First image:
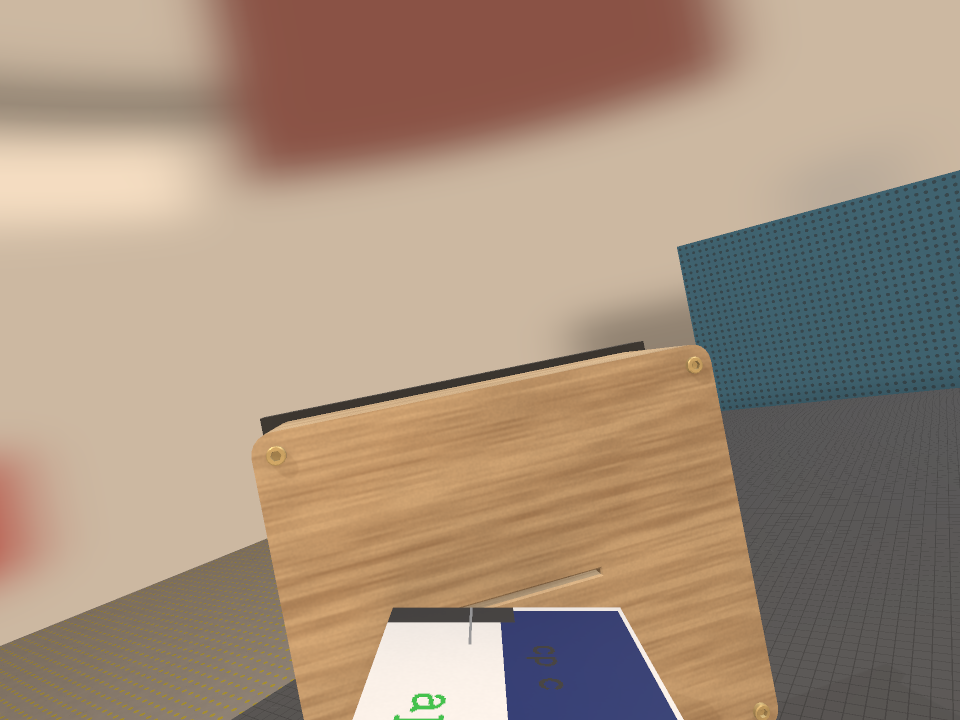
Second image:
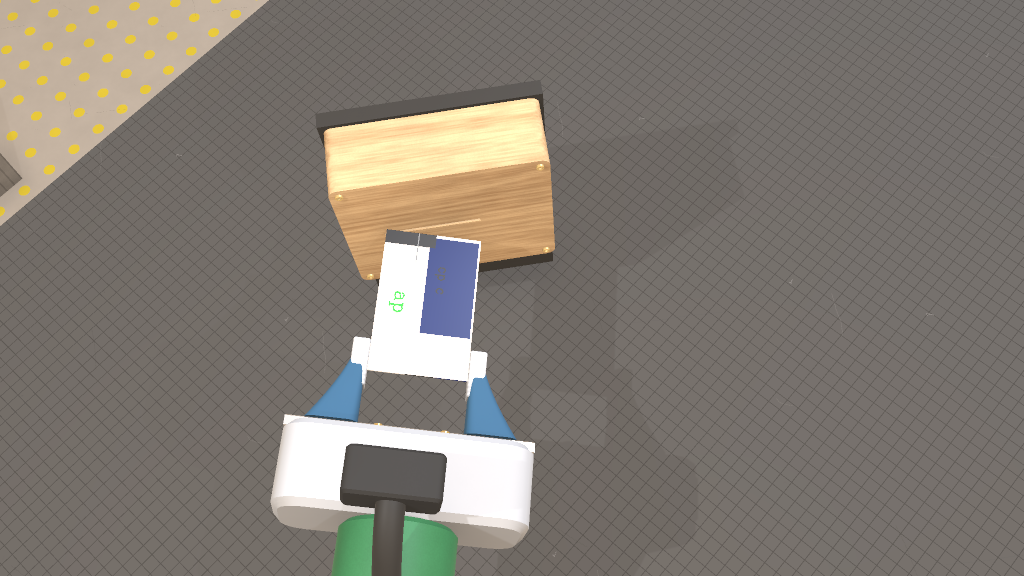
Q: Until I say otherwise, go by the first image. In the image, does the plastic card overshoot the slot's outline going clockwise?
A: Yes.
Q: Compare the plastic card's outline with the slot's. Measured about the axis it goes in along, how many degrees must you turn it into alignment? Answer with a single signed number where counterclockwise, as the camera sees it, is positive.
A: +11 degrees
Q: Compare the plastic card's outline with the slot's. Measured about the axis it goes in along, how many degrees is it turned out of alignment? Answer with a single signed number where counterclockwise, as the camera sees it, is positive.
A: -11 degrees
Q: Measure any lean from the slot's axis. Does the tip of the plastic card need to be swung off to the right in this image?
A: No.
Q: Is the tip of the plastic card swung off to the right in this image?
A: Yes.
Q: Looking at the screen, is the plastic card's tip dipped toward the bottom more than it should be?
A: No
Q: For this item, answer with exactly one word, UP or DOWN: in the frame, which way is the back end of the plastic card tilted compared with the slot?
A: DOWN
